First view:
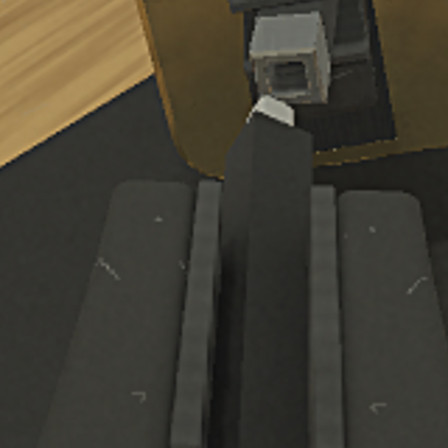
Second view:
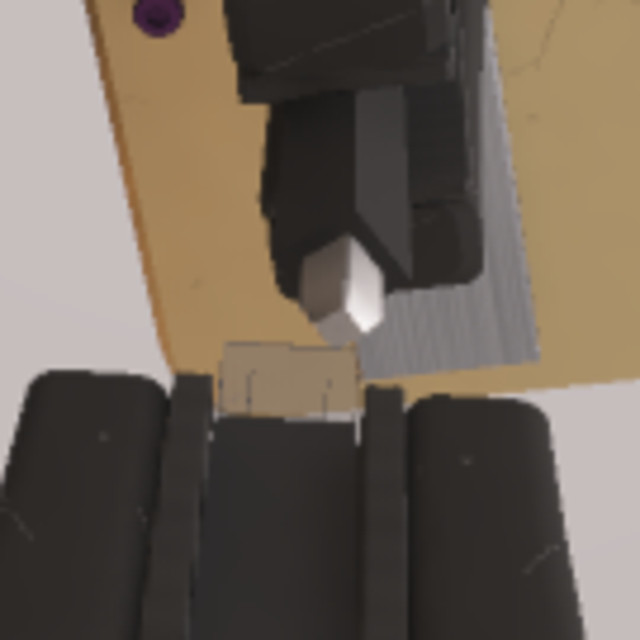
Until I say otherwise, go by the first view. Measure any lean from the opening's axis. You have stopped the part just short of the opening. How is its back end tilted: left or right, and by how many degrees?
Right, 5°
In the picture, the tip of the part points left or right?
left
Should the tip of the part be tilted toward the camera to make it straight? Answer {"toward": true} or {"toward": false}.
{"toward": true}
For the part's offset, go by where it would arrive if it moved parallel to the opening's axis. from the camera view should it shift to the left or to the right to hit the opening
to the right
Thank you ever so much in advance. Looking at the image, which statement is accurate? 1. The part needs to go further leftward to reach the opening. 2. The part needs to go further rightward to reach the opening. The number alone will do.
2
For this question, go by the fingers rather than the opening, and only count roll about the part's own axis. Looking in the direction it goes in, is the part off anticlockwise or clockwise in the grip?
clockwise
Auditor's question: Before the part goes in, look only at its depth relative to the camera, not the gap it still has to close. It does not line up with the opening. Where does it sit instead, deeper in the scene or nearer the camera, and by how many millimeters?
Nearer the camera, 2.4 mm
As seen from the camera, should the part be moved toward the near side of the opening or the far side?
far
